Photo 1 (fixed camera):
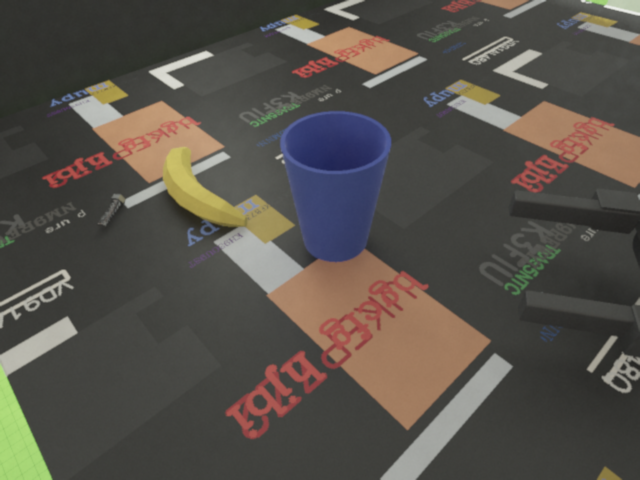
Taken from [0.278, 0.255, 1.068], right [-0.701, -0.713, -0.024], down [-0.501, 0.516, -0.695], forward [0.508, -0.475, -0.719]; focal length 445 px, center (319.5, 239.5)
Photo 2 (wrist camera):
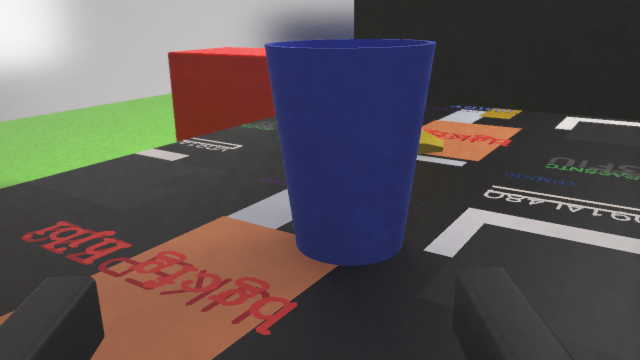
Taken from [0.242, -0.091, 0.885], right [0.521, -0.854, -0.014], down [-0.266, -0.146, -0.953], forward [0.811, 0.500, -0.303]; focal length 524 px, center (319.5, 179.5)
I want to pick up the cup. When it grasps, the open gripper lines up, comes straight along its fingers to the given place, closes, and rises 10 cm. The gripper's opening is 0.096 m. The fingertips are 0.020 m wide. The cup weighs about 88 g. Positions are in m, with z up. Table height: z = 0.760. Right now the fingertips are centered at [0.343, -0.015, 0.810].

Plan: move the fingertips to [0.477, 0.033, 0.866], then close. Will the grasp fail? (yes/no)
no

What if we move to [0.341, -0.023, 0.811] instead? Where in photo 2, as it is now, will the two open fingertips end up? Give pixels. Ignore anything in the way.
[113, 314] and [479, 306]
